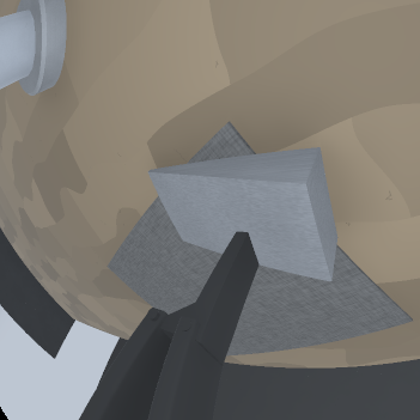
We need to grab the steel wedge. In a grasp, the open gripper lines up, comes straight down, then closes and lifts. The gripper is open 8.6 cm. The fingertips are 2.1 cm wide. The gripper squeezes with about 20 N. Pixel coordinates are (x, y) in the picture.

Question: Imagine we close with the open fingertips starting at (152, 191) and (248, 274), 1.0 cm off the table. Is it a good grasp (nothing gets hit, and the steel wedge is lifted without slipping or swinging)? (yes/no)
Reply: no
